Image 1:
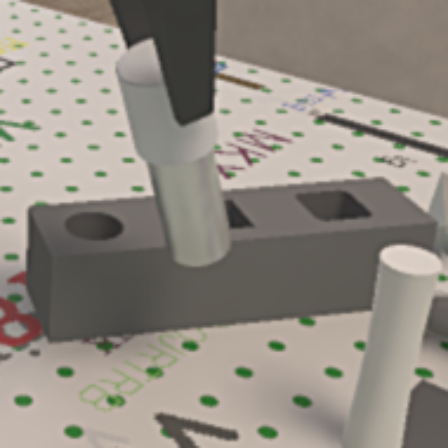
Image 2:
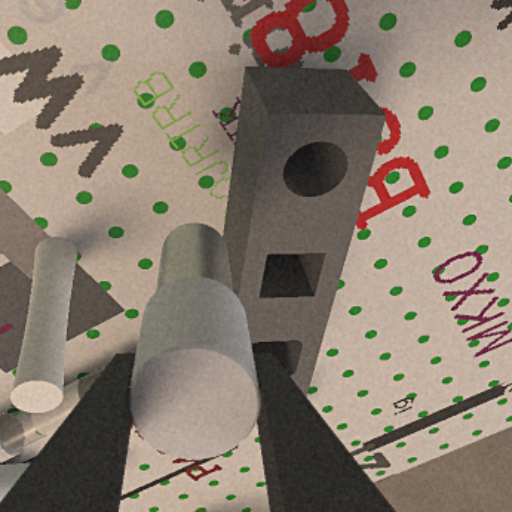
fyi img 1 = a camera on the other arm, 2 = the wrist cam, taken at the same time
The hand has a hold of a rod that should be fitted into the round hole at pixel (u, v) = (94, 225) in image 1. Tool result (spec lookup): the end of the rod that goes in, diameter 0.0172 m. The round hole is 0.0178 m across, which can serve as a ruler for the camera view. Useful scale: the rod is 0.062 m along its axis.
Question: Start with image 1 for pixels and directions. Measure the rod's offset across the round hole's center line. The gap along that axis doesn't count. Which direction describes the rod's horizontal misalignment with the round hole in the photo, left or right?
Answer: Right
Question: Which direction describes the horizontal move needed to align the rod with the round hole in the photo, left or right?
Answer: Left
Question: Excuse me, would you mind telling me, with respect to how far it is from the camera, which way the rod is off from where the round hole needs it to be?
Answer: Too near the camera
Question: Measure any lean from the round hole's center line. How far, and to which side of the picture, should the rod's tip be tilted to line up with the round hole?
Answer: 14° to the left
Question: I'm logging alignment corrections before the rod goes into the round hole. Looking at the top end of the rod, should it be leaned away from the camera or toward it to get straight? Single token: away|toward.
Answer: away
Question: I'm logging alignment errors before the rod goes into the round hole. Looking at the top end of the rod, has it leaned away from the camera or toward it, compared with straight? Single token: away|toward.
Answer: toward
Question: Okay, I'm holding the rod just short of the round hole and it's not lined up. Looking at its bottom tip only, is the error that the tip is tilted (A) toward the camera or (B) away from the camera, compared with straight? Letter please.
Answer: B
